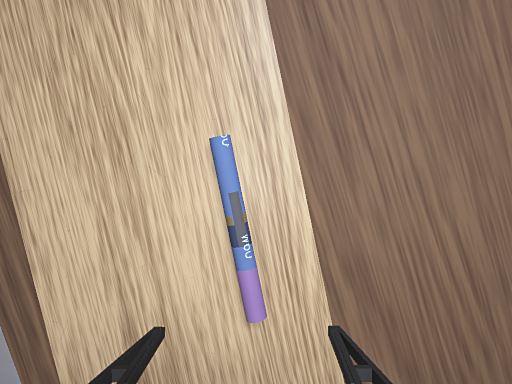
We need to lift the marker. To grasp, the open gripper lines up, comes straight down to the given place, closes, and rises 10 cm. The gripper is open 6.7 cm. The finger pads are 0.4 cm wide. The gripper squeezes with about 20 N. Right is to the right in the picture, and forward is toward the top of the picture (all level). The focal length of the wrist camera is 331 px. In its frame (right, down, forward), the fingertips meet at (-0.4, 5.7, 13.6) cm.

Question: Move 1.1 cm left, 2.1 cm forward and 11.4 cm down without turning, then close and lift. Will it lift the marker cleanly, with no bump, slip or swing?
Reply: Yes
